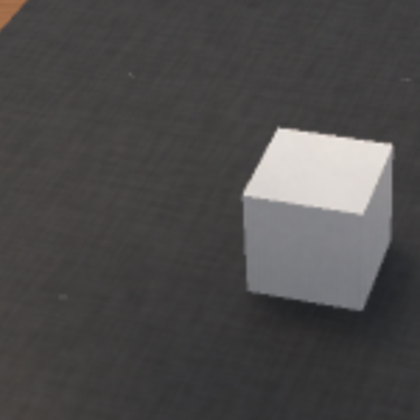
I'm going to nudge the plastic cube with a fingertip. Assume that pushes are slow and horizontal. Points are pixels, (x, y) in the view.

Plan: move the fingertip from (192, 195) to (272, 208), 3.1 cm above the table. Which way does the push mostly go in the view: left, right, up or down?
right

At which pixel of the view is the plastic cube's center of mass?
(319, 218)

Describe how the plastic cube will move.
It slides, and turns counterclockwise by about 10° (seen from above).
